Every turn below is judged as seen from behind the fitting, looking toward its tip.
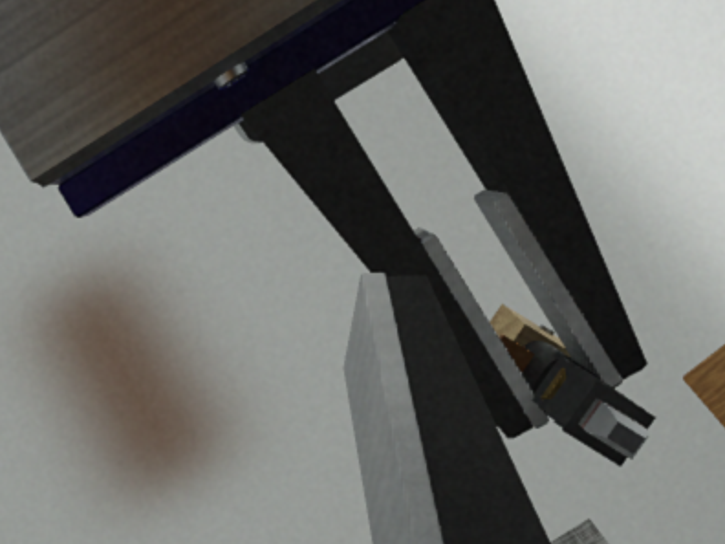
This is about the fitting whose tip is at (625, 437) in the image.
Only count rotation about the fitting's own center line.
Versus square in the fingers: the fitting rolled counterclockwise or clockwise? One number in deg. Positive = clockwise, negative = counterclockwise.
27
